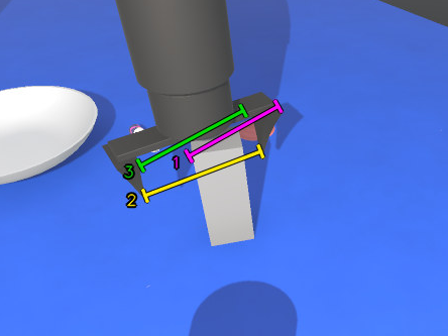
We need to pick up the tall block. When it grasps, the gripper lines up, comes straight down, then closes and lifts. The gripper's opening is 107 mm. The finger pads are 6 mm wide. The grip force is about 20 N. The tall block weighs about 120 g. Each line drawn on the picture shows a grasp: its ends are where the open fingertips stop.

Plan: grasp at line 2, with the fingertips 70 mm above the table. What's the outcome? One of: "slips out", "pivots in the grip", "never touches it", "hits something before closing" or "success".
success
